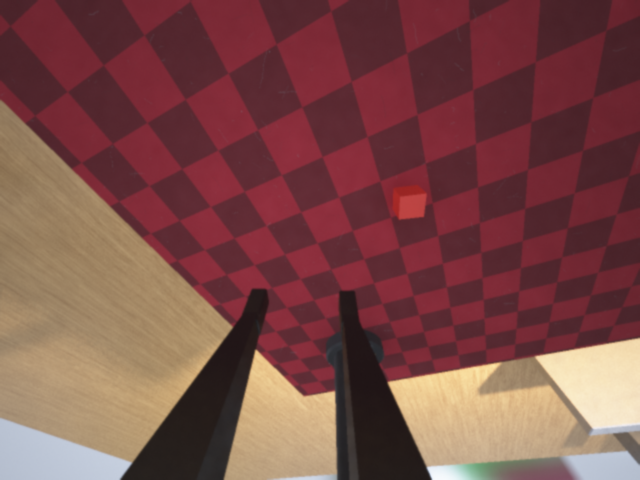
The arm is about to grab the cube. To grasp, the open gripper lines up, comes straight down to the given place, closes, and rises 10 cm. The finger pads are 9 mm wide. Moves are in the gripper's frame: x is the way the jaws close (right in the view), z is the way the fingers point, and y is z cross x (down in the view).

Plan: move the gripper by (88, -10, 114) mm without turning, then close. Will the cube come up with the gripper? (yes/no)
yes

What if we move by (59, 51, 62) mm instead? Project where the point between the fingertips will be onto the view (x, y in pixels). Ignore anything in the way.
(376, 285)

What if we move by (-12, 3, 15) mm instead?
(285, 280)

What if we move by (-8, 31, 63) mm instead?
(301, 265)

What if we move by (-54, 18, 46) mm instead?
(239, 265)

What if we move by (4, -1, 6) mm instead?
(312, 287)

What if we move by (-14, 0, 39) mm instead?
(287, 253)

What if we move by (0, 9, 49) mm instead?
(309, 254)

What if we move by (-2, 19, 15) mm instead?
(302, 299)
